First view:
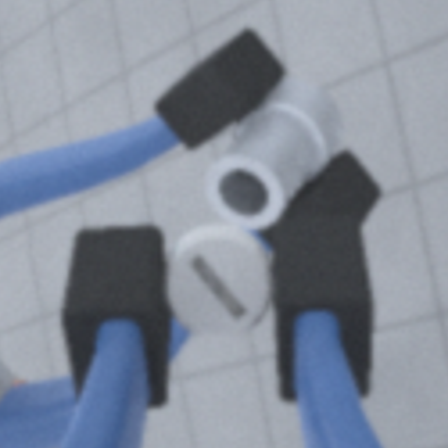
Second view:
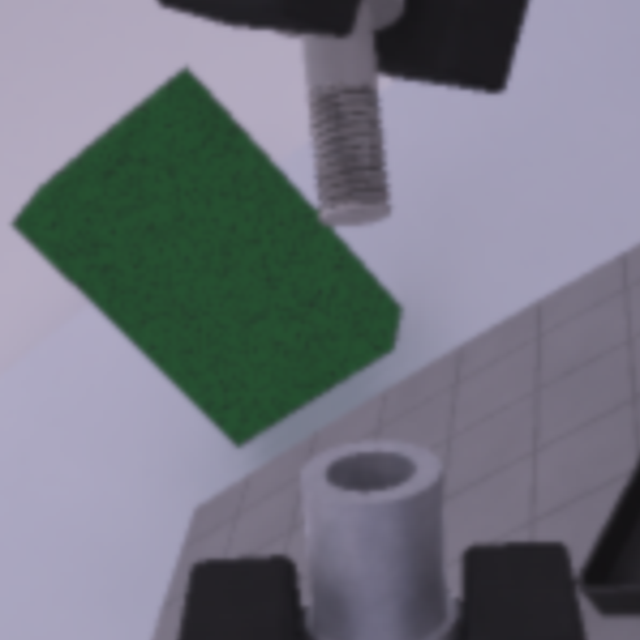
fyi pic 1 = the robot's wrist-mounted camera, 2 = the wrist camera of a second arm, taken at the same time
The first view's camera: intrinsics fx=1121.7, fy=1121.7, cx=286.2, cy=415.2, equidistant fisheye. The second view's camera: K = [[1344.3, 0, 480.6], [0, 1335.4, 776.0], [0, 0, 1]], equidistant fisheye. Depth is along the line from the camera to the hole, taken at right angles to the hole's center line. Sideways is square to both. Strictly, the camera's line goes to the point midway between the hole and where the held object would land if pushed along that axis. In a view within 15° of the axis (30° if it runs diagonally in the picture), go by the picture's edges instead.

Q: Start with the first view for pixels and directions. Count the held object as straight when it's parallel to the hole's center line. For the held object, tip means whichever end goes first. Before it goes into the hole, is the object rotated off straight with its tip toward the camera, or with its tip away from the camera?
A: It's rotated with its tip away from the camera.

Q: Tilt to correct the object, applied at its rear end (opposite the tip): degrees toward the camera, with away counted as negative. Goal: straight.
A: -30°

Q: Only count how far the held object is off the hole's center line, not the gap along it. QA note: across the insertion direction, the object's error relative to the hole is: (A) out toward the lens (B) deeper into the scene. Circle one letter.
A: A

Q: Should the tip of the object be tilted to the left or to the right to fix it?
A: The tip should be tilted to the right.

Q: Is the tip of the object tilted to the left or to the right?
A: The tip is tilted to the left.

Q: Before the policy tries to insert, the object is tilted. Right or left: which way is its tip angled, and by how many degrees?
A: Left, 5 degrees

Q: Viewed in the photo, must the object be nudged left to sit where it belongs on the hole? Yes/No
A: Yes

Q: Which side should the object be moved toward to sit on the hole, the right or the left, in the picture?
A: left

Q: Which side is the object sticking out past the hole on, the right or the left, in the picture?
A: right
